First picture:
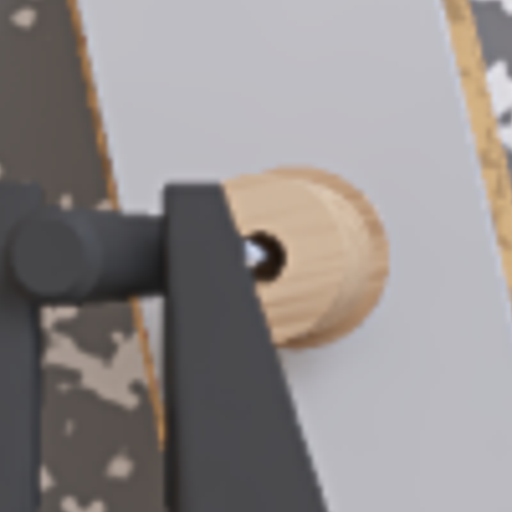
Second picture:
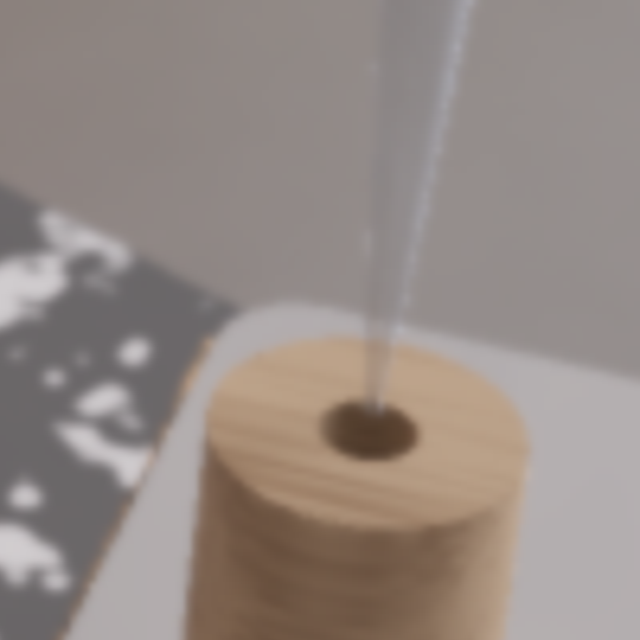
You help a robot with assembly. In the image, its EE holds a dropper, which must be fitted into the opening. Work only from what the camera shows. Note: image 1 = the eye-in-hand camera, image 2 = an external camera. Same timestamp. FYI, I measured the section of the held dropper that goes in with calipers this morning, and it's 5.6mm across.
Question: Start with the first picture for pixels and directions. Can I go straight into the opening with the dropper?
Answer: Yes. It's lined up and straight, so guide it straight in.
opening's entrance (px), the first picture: (260, 257)
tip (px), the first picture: (258, 255)
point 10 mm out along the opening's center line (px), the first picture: (247, 258)
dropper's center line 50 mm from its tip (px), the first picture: (181, 256)
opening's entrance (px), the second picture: (367, 430)
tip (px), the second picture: (372, 408)
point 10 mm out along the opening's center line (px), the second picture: (385, 290)
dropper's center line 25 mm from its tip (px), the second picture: (417, 52)
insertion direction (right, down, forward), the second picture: [-0.08, 0.90, 0.43]
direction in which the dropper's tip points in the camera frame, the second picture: [-0.09, 0.90, 0.43]
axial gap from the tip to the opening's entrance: 1.4 mm
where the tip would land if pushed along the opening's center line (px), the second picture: (369, 428)
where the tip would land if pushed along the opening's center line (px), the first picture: (260, 255)
